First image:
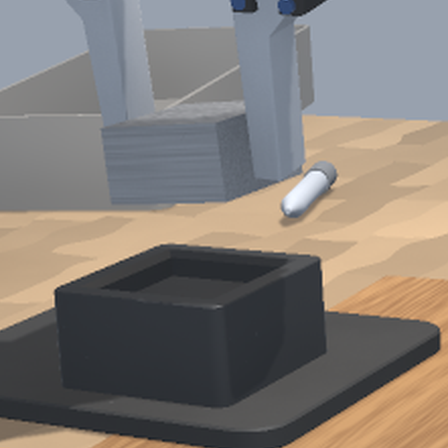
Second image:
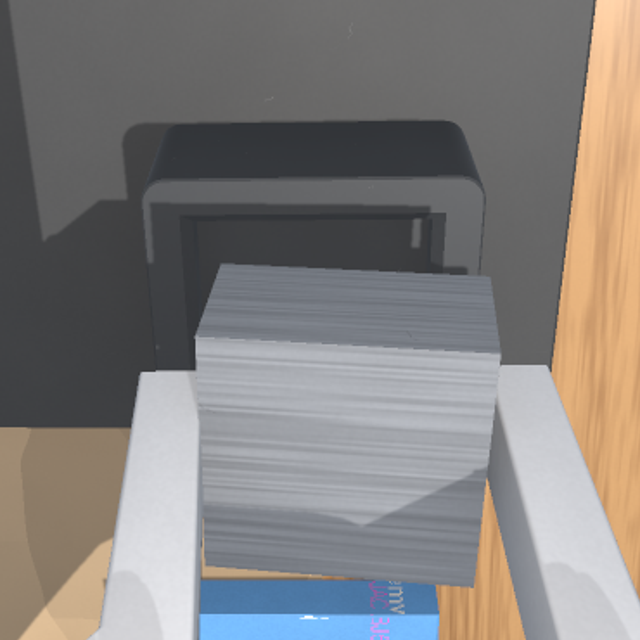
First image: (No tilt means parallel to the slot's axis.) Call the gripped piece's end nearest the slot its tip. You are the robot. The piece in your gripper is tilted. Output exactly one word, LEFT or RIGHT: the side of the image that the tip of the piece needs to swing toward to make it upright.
LEFT
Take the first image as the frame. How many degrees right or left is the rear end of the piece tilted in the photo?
4° left.
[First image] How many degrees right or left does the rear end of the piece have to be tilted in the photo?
4° right.
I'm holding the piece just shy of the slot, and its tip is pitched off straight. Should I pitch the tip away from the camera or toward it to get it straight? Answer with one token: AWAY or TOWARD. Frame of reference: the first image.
AWAY
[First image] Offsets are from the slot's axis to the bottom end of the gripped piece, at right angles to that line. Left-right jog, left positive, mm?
7.1 mm
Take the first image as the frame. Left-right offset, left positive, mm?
-7.1 mm
